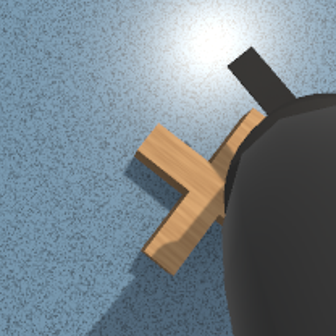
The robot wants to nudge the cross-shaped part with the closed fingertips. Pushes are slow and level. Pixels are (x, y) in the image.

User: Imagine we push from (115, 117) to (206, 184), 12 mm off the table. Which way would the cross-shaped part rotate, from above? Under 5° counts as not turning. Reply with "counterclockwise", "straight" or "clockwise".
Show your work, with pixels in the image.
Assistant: In the image, it goes mostly right.
The center of mass is at (210, 190).
The push's line passes through the center of mass.
Pushing right, through the center of mass, slides it with almost no turn.
Answer: straight
